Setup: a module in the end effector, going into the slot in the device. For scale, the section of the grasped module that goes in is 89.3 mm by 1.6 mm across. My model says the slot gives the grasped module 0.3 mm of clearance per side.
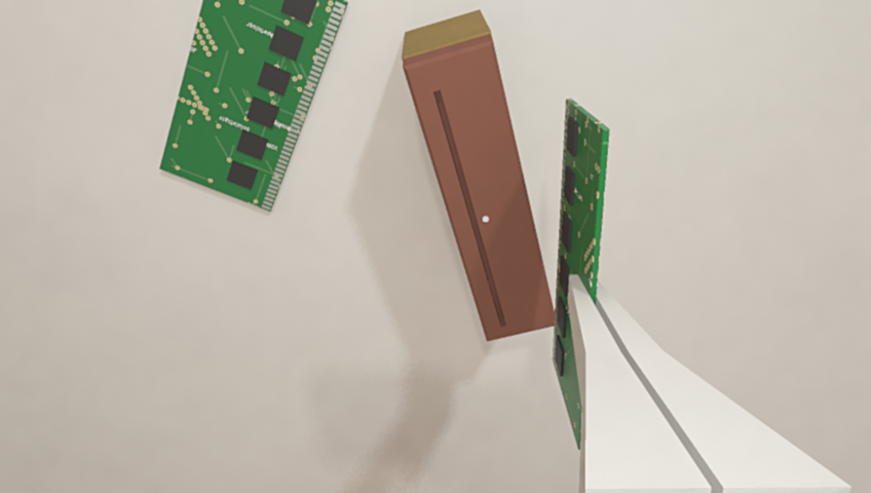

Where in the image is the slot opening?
(474, 221)
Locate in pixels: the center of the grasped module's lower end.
(560, 240)
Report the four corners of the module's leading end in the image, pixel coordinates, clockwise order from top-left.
(565, 105), (570, 105), (557, 353), (552, 353)
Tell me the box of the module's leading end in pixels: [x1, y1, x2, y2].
[552, 105, 570, 353]
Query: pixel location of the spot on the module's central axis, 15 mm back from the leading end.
(569, 258)
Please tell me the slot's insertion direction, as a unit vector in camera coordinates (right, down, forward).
[-0.02, -0.50, 0.86]
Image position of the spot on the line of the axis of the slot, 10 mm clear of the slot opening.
(476, 236)
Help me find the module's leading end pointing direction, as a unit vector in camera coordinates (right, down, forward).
[0.02, -0.38, 0.93]
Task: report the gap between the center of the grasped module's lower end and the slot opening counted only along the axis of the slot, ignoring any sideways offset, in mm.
8 mm
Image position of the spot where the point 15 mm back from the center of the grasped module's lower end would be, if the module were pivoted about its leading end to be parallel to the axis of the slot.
(570, 265)
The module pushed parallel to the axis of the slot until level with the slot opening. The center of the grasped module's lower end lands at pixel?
(556, 229)
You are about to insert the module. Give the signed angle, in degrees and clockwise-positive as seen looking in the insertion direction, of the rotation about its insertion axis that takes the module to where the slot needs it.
-14°
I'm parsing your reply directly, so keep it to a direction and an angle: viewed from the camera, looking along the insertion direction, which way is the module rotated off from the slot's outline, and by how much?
clockwise 14°
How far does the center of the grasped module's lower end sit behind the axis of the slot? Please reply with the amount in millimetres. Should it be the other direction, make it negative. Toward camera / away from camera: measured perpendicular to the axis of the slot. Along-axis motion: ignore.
11
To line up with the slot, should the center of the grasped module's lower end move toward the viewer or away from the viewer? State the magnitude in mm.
toward, 11 mm
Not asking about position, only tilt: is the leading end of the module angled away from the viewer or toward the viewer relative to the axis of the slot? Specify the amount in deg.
away, 8°
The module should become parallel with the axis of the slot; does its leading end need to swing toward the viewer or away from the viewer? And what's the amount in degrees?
toward, 8°
